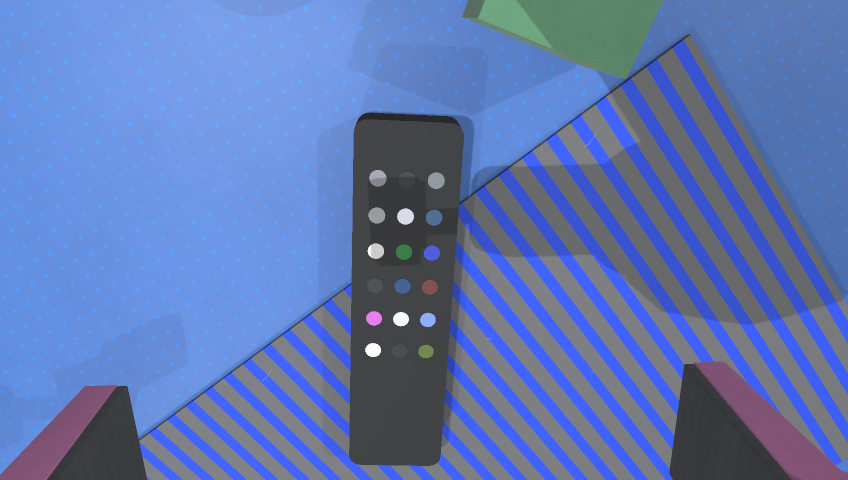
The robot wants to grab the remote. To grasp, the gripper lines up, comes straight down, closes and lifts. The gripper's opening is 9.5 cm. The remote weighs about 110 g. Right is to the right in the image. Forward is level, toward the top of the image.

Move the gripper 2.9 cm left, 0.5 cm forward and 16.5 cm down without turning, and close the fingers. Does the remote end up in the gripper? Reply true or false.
false
